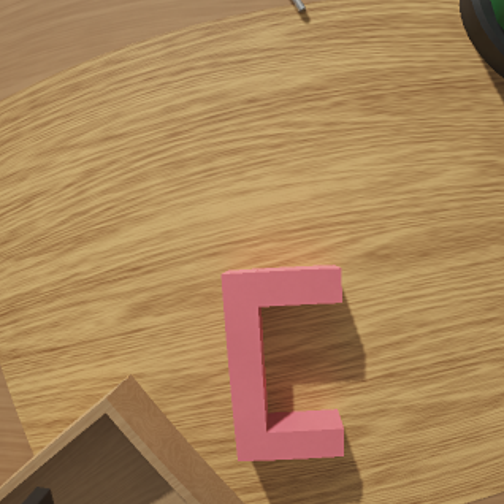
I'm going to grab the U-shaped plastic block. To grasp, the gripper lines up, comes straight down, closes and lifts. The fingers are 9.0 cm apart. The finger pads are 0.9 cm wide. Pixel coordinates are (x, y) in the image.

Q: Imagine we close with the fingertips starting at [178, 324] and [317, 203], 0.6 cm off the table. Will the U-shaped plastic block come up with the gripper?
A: No
